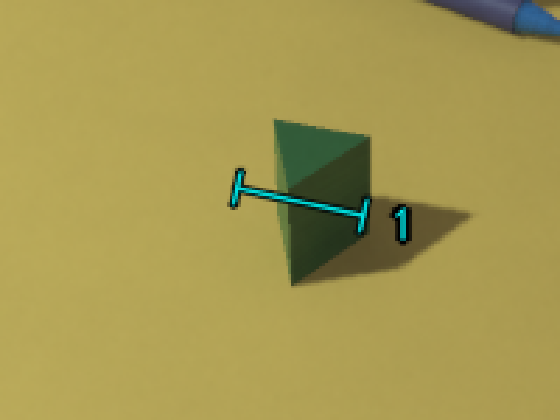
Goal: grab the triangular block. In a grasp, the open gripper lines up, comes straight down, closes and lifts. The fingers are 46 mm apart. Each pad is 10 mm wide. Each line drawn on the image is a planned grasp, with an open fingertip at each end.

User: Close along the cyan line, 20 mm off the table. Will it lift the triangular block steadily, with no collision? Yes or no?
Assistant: Yes
